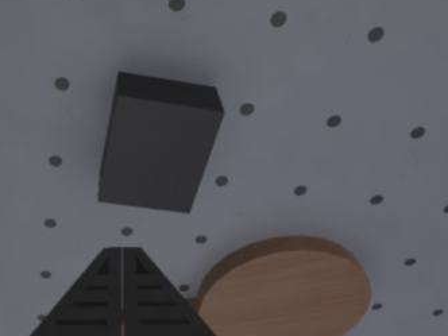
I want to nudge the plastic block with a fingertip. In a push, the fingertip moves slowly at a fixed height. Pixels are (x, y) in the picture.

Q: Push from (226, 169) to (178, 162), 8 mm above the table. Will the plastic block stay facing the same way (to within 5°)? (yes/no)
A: no

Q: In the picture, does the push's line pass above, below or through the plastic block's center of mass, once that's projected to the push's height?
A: Below it

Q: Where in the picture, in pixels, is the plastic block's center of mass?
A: (155, 145)

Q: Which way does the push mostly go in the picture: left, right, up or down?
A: left
